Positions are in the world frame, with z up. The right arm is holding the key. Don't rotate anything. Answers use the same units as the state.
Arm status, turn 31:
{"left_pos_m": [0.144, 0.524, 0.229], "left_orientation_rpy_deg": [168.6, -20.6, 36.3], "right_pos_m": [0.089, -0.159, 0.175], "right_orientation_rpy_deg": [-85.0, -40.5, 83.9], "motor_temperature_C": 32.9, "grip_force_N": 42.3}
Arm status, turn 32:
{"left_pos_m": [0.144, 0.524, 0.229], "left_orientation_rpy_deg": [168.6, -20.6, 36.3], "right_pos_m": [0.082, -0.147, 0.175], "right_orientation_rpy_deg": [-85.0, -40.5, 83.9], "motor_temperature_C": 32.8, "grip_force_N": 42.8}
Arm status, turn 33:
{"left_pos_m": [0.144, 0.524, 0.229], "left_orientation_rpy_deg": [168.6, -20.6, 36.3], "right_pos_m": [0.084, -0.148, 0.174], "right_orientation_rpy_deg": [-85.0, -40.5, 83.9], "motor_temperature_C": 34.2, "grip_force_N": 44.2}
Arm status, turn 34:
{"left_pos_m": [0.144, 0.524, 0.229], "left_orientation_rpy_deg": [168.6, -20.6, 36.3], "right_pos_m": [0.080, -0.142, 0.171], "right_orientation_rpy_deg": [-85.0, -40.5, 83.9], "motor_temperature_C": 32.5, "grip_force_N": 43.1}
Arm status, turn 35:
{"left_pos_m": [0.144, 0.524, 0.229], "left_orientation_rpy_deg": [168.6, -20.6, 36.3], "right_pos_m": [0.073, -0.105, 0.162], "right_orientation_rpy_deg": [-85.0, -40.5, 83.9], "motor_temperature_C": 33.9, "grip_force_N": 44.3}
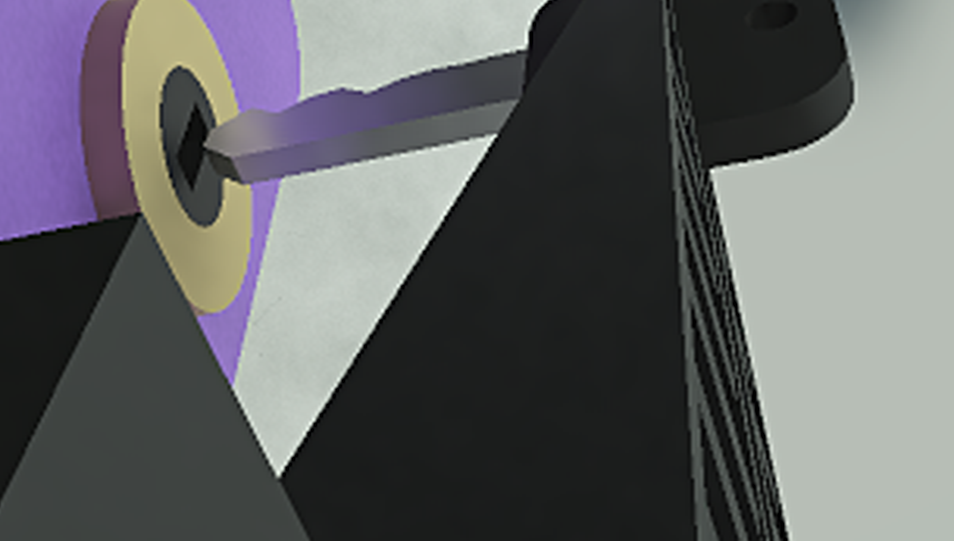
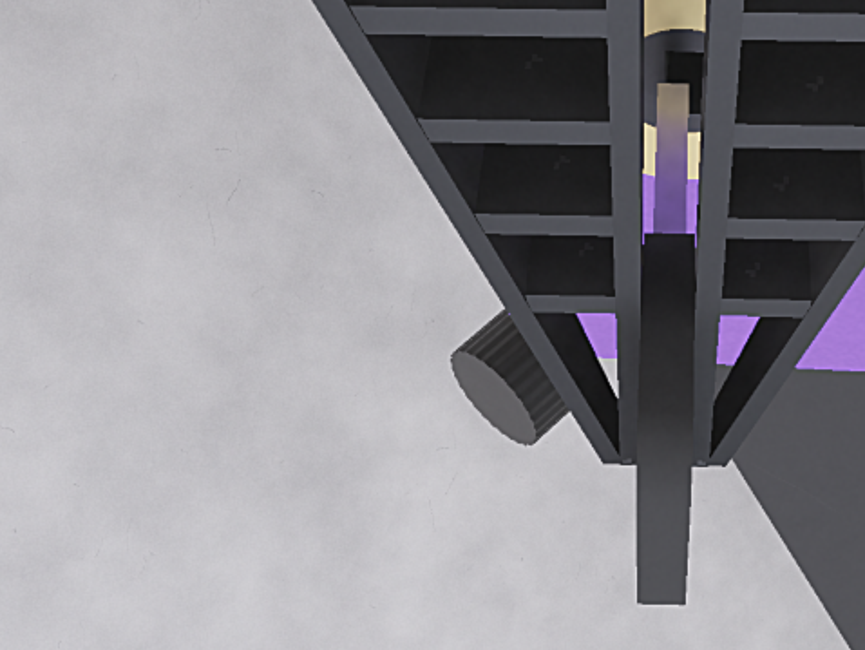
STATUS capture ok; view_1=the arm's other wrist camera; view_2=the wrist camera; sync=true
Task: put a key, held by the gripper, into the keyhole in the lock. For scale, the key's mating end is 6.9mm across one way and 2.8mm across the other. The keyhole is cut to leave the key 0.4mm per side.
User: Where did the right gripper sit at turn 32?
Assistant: [0.082, -0.147, 0.175]

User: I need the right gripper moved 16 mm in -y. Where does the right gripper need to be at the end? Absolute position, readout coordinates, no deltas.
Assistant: [0.073, -0.121, 0.162]

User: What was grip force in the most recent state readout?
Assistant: 44.3 N
